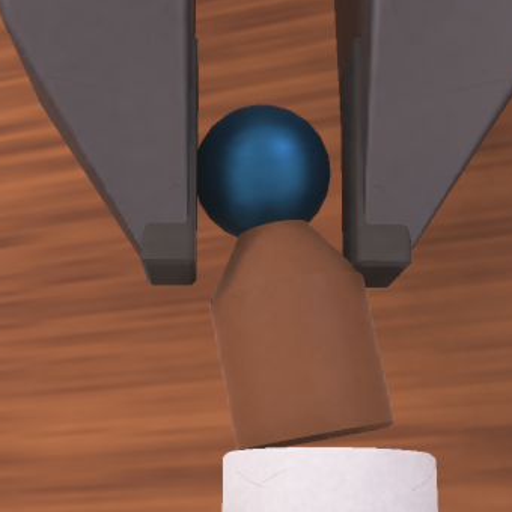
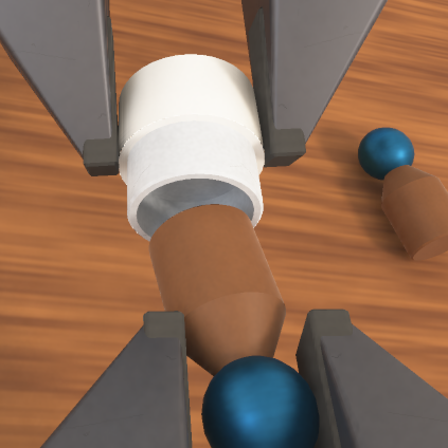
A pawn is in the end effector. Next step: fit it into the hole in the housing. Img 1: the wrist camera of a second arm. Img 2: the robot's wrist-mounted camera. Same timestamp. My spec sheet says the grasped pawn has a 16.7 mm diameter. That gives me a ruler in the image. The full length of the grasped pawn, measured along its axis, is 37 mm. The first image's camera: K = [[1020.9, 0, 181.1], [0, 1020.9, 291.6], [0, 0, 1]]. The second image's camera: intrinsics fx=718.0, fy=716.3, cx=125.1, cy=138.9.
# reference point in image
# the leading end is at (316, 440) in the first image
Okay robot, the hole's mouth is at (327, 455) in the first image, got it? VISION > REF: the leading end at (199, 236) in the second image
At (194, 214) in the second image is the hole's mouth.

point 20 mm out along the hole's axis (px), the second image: (204, 333)
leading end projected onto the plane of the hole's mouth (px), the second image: (198, 227)
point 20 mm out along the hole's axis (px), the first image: (324, 263)
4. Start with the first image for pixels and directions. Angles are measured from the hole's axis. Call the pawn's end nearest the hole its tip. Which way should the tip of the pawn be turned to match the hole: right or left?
Left
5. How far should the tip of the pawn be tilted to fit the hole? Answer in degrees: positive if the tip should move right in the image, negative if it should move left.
-11°
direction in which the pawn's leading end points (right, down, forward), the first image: [0.18, 0.97, -0.17]
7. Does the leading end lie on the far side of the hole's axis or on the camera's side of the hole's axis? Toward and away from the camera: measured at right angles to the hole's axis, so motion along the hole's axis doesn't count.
far side
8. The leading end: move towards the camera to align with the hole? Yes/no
yes
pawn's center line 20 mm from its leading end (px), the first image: (278, 257)
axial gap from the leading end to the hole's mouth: 1.7 mm
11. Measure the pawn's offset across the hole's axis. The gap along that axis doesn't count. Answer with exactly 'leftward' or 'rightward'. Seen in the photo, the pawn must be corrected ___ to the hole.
rightward
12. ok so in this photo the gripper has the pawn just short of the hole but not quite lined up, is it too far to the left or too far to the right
too far to the left
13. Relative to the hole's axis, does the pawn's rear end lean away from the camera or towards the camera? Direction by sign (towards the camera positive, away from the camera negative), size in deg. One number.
4
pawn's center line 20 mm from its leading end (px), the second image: (237, 349)
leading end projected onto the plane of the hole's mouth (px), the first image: (316, 457)
